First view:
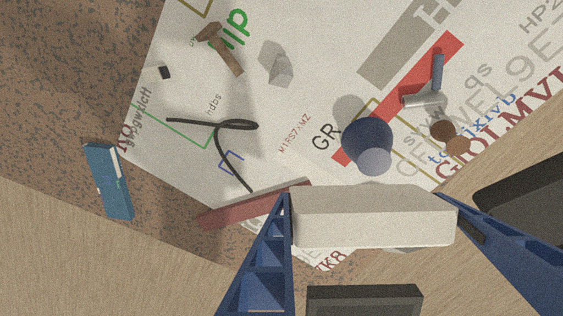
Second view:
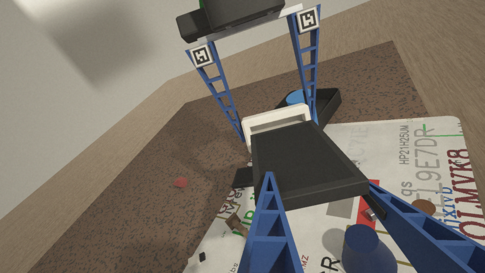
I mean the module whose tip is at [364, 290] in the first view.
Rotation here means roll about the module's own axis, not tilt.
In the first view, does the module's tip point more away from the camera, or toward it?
Toward

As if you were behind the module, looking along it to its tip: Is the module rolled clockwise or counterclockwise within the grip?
Counterclockwise
